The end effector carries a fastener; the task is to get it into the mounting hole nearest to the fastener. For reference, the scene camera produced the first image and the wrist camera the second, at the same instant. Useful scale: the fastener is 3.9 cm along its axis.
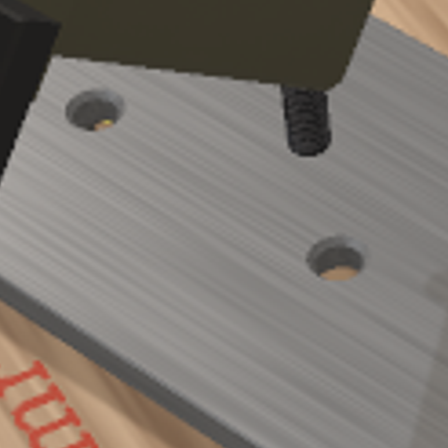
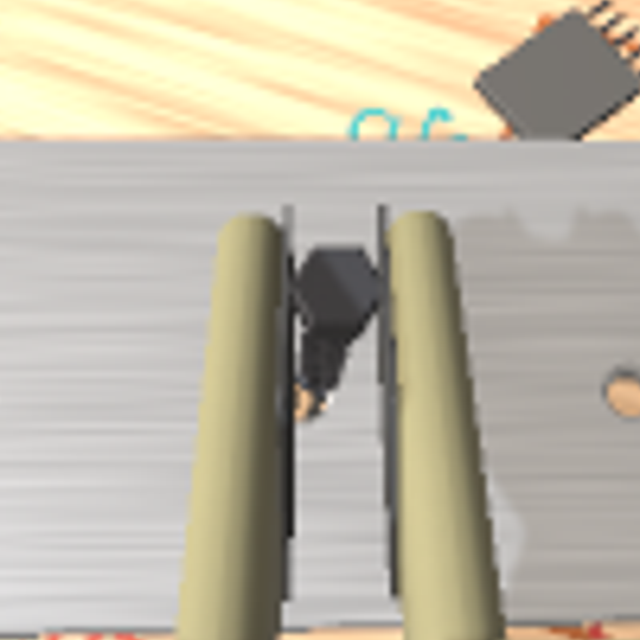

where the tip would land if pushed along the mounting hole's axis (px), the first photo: (323, 283)
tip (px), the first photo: (309, 142)

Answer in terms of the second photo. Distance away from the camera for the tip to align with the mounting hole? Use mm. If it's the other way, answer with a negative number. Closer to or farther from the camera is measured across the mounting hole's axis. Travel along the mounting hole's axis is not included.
4.8

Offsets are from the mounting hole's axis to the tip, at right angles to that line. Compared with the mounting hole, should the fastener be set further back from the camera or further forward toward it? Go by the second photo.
Further back
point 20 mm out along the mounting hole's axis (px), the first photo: (328, 150)
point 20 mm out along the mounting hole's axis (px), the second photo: (304, 352)
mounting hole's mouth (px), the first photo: (338, 258)
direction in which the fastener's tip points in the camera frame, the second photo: [-0.12, 0.37, 0.92]
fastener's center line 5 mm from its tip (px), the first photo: (306, 115)

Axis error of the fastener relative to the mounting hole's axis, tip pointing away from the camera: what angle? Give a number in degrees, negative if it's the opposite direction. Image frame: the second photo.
3

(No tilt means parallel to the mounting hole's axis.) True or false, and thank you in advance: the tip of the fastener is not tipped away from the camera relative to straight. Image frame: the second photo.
False
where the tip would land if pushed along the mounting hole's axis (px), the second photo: (315, 429)
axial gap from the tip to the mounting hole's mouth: 26.2 mm
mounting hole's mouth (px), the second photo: (303, 395)
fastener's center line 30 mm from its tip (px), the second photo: (333, 308)
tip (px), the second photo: (318, 374)

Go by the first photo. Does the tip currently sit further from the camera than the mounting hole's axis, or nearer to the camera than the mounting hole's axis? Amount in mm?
nearer, 4.6 mm

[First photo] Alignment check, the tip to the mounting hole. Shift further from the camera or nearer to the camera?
further
